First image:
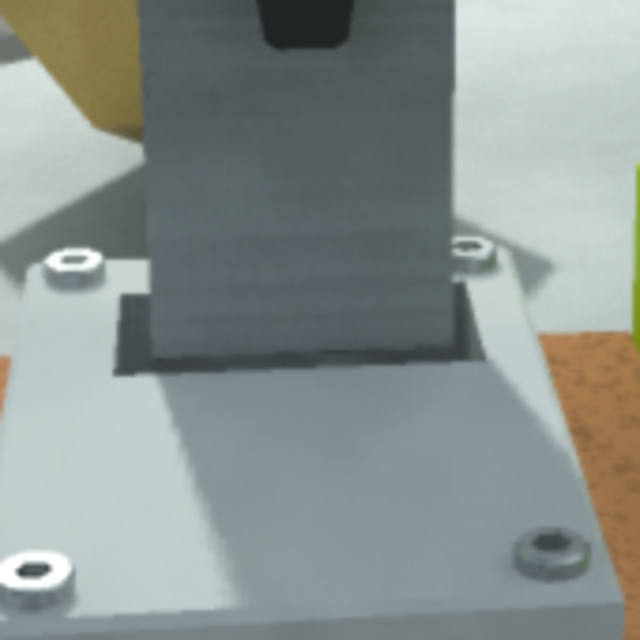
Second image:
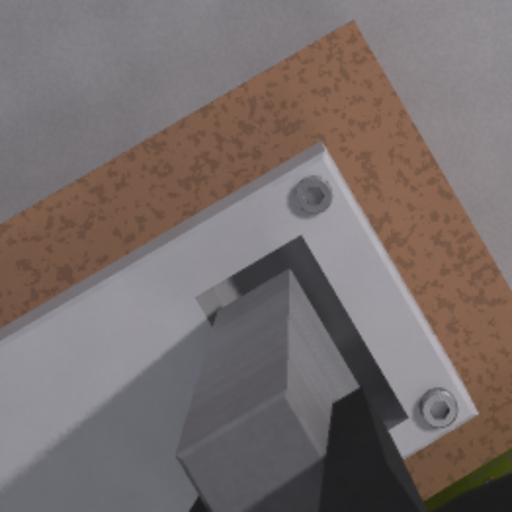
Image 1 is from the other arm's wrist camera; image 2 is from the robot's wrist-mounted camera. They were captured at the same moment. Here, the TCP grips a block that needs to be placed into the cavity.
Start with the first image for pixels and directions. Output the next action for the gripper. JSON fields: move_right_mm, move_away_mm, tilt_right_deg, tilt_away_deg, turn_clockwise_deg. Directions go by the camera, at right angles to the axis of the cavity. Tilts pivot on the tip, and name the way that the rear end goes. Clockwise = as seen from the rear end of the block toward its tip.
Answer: {"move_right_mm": -0.4, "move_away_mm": 1.1, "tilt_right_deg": 0, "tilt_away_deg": 0, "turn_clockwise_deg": 0}
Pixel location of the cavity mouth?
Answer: [298, 326]
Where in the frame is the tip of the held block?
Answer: [301, 328]
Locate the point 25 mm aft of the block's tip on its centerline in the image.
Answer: [297, 103]
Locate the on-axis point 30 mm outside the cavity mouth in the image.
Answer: [292, 54]
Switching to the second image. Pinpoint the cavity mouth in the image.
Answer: [302, 358]
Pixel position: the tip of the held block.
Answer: [298, 363]
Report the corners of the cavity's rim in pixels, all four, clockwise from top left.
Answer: [194, 297], [301, 234], [409, 418], [303, 481]
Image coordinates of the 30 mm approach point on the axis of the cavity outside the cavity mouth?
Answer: [304, 429]
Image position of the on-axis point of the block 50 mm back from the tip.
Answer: [299, 508]
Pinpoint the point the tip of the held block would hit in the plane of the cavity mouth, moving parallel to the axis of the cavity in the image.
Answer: [298, 362]
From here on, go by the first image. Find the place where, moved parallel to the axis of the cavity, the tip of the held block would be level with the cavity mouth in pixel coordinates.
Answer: [301, 330]
